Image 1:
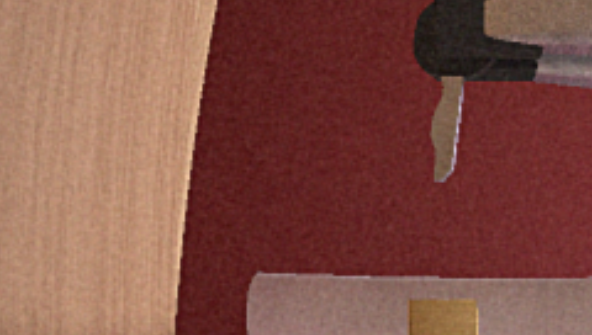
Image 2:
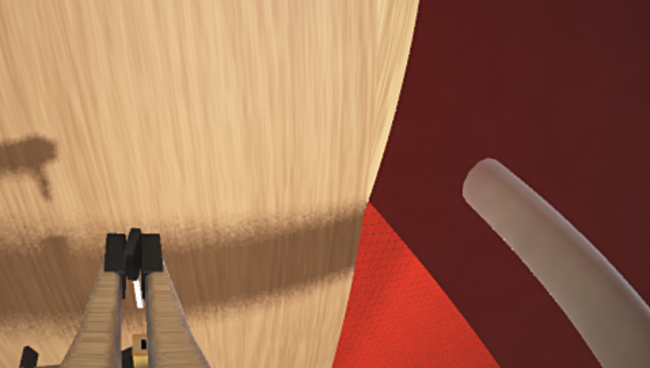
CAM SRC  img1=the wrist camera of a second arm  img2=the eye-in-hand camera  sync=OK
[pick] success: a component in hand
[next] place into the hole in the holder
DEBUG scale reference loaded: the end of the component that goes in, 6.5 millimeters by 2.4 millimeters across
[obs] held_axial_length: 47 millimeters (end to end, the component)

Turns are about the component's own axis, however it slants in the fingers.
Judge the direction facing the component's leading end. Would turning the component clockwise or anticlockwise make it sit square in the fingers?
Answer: Clockwise
